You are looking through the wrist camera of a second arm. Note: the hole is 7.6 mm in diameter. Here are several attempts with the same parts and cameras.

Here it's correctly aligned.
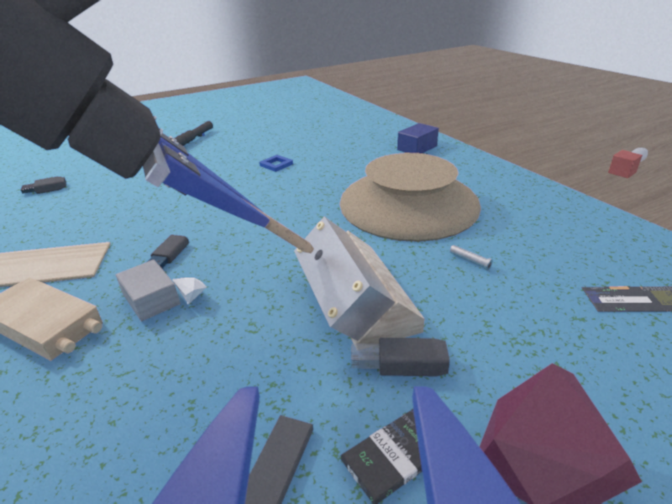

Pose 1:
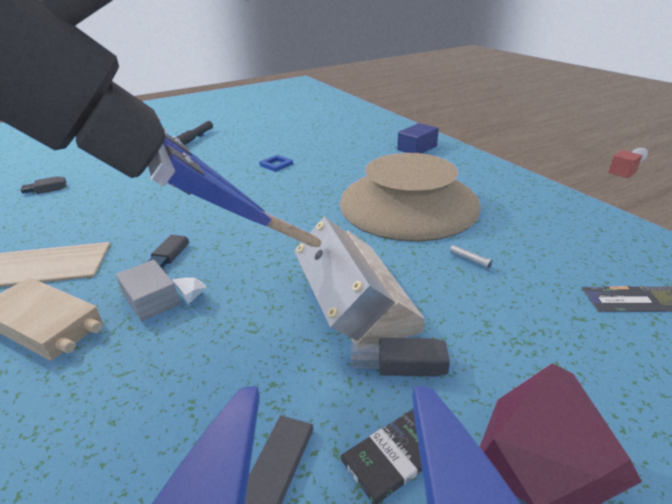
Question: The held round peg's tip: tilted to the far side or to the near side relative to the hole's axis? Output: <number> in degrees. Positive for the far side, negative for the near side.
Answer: -7
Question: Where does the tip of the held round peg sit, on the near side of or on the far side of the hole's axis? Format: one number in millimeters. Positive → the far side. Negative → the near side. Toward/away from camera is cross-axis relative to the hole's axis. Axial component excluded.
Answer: -1.1
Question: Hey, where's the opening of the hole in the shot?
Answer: (318,254)
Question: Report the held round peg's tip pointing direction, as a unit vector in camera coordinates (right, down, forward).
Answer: [0.81, 0.37, 0.46]

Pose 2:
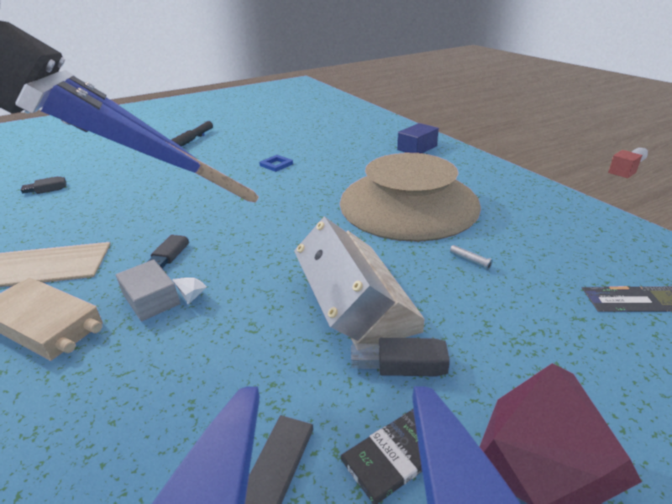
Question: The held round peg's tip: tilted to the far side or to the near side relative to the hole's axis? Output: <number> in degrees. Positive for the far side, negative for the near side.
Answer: -3
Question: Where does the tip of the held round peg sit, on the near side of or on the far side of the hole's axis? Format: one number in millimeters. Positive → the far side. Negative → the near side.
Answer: 8.6
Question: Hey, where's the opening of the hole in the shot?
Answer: (318,254)
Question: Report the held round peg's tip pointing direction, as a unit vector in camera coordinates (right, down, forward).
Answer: [0.75, 0.40, 0.52]

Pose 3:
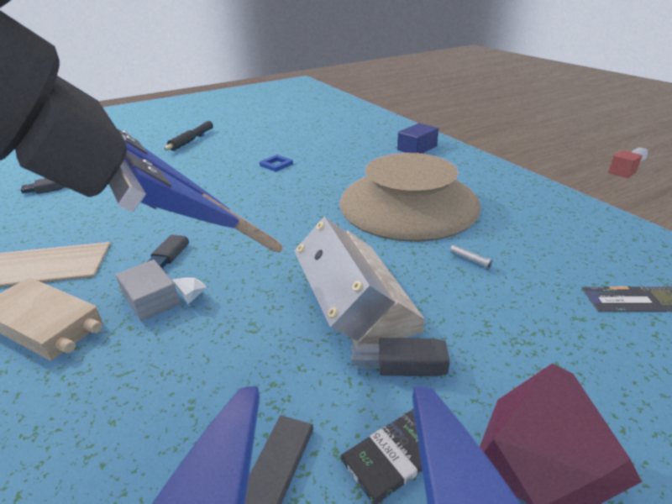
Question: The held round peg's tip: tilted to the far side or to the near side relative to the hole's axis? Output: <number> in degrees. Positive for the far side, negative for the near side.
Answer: 8
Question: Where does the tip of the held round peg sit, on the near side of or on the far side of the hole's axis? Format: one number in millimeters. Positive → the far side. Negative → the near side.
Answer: 1.1
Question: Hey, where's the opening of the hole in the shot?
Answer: (318,254)
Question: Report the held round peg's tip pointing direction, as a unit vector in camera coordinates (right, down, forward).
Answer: [0.60, 0.42, 0.68]

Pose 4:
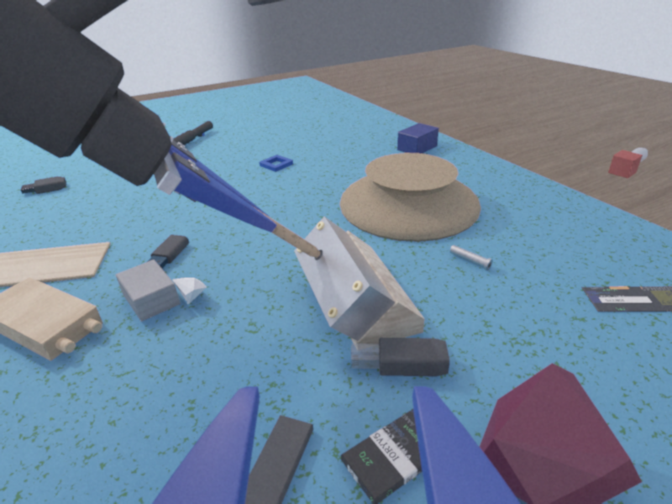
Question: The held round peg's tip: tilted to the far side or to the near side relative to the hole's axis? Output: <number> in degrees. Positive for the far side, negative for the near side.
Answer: 0
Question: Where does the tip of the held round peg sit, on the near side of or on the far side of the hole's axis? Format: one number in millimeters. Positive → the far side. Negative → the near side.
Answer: -0.1
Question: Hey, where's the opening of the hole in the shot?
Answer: (318,254)
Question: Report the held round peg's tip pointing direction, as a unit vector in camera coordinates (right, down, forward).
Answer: [0.69, 0.45, 0.57]

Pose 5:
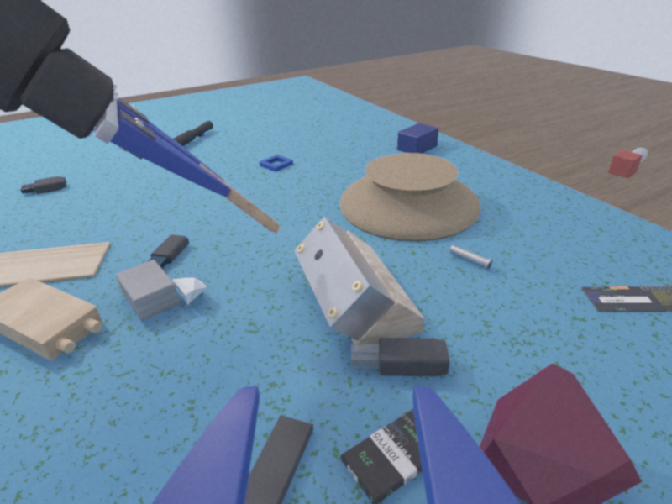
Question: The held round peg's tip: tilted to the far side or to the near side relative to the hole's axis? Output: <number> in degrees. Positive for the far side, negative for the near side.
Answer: -21
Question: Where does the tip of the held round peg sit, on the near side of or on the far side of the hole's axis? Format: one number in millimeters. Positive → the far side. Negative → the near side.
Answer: 6.7
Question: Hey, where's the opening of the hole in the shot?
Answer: (318,254)
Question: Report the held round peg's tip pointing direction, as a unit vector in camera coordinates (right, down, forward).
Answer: [0.77, 0.60, 0.23]

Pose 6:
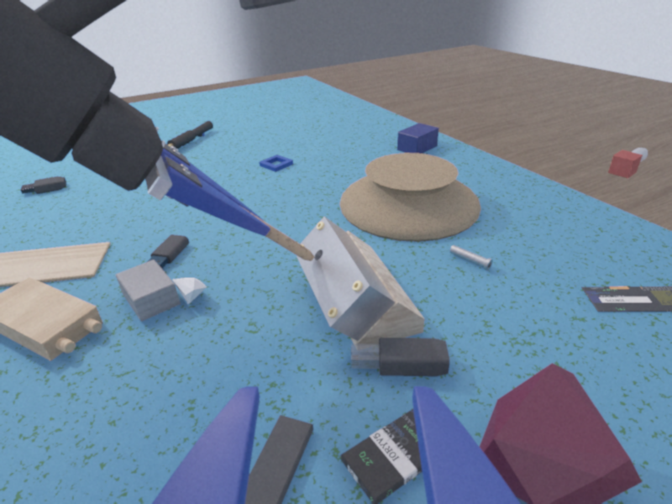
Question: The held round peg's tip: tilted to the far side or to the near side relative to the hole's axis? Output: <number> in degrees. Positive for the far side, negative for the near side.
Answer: 0
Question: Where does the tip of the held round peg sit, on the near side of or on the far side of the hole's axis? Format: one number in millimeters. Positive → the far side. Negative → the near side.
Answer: 0.9
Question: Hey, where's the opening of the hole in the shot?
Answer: (318,254)
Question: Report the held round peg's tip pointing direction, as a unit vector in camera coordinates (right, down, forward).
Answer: [0.69, 0.45, 0.57]

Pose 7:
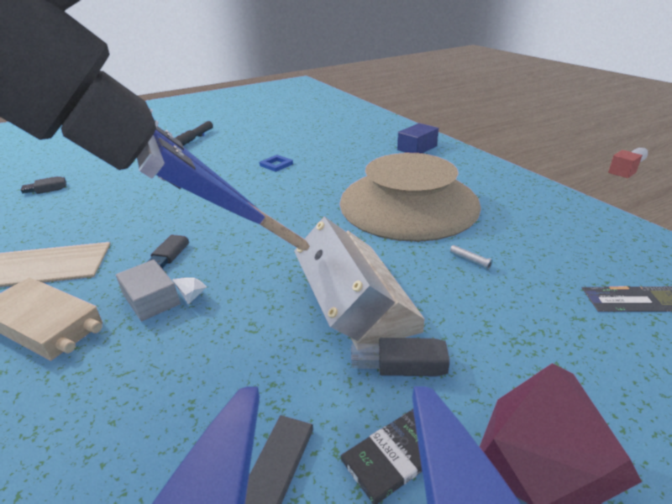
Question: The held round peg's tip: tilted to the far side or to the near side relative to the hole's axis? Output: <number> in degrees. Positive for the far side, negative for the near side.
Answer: 0
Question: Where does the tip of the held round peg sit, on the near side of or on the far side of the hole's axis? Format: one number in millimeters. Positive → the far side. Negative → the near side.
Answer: 0.1
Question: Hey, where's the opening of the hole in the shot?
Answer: (318,254)
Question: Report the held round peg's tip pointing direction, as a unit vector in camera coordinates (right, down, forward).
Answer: [0.69, 0.45, 0.57]
